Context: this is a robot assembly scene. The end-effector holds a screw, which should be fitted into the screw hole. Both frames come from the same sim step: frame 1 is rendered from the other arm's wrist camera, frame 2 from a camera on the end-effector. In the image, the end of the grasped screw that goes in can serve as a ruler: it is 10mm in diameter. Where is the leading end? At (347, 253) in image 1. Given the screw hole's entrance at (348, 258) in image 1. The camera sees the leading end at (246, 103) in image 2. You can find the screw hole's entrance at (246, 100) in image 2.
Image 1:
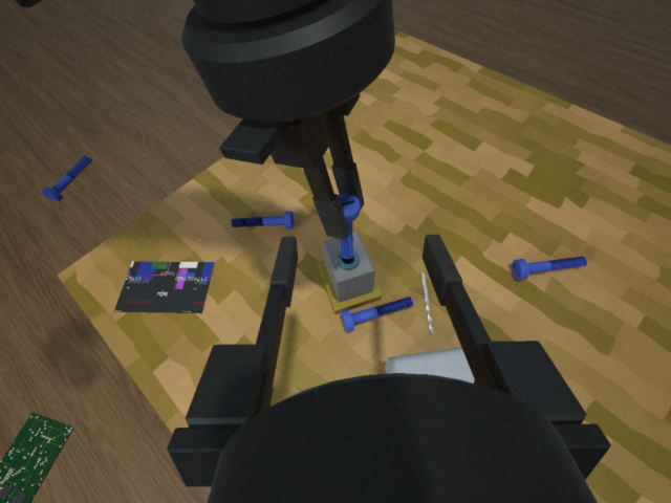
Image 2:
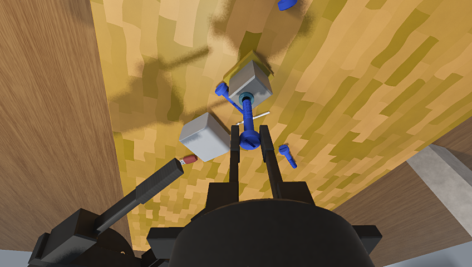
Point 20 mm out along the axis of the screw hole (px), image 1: (347, 245)
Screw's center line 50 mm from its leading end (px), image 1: (345, 216)
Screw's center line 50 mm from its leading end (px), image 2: (249, 133)
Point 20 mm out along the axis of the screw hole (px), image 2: (247, 110)
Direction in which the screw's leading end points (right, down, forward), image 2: [0.00, -0.68, 0.74]
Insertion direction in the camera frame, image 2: [0.00, -0.68, 0.74]
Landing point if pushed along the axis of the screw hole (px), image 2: (246, 99)
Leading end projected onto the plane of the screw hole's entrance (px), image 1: (347, 257)
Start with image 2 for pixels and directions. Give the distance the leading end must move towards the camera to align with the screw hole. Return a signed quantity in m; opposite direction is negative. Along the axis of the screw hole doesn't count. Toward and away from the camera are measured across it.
-0.0009
